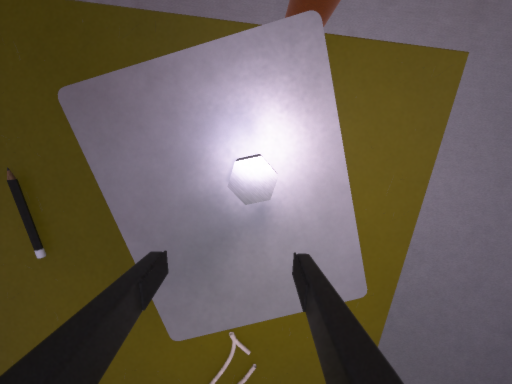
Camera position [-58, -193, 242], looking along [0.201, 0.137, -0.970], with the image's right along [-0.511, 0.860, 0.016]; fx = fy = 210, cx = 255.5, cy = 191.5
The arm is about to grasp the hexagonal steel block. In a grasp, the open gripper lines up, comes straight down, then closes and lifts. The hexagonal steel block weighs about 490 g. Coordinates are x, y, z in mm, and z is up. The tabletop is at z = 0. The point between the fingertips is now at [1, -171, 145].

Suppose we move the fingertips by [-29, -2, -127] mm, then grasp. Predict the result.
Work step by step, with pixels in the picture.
Open fingertips: [224, 173] and [284, 174]
Their height above the table: 18 mm
Way in: clear.
The fingers overlap it by 17 mm from their tips.
Width at the pads: 49 mm
Once gripped, the pads press on it about 10° from head-on.
Weight: about 490 g
Center of mass: [252, 178], 5 mm horizontally from the middle of where it's gripped
The pads can hold that.
Answer: It's held firmly, and lifts cleanly.

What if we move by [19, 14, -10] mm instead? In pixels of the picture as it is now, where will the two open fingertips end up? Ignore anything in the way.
[182, 287] and [291, 288]

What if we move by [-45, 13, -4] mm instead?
[233, 199] and [361, 202]
